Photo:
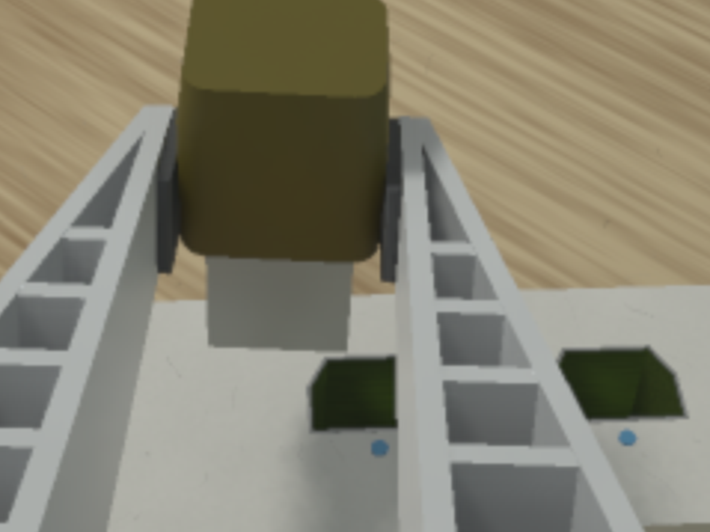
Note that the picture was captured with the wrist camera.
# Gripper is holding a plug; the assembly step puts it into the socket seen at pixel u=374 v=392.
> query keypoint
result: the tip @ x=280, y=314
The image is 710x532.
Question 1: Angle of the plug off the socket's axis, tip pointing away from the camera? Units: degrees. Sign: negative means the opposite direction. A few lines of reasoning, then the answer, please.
Tip at x=280, y=314
30 mm back along its center line: x=285, y=105
If it were straight, that would be at x=283, y=105
The difference has a component of 0.0 px further from the camera
At about 7.41 px/mm, that's 0.0 / 7.41 = 0.0 mm
Its top leans asin(0.0 / 30) = 0° that way
Answer: 0
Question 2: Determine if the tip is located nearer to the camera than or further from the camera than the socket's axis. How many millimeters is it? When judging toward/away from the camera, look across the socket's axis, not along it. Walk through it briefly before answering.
Tip at x=280, y=314, socket at x=374, y=392
Gap along the axis ≈ 18.4 mm
Pushed straight in, it lands at x=278, y=419
Its miss has a component of 31.1 px nearer to the camera
Scale that way ≈ 7.17 px/mm
Offset = 31.1 / 7.17 = 4.3 mm
Answer: 4.3 mm nearer
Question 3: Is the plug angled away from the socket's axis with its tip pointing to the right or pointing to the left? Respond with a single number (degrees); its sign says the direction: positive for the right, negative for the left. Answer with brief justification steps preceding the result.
Tip at x=280, y=314
30 mm back along its center line: x=285, y=105
If it were straight, that would be at x=283, y=105
The difference has a component of 2.0 px to the right
At about 10.88 px/mm, that's 2.0 / 10.88 = 0.2 mm
Its top leans asin(0.2 / 30) = 0° that way
Answer: 0
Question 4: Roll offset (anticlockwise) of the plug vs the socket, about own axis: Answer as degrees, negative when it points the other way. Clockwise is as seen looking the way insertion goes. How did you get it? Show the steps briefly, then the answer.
Across its tip, its midline runs from x=211, y=311 to x=348, y=318
Matched to the socket, that would run from x=211, y=316 to x=348, y=313
So it's rolled about 5° clockwise
Answer: -5
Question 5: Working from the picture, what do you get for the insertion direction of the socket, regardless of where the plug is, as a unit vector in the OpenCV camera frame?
[-0.06, 0.72, 0.69]
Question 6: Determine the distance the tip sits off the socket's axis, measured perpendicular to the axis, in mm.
11.6
